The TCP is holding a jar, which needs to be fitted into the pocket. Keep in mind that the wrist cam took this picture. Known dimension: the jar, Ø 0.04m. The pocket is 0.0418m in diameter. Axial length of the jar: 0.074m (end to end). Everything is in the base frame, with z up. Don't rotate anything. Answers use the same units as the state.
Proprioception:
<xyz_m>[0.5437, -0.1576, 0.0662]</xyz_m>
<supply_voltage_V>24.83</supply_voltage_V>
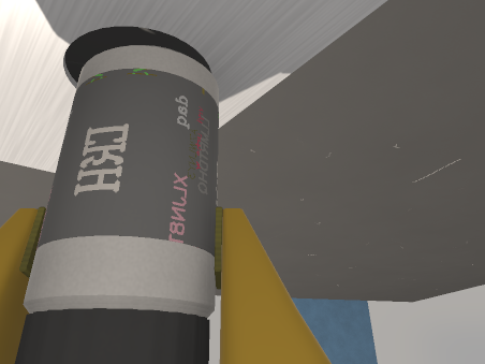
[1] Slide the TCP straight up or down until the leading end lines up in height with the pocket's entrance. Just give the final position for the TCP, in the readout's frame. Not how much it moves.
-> [0.5437, -0.1576, 0.0661]
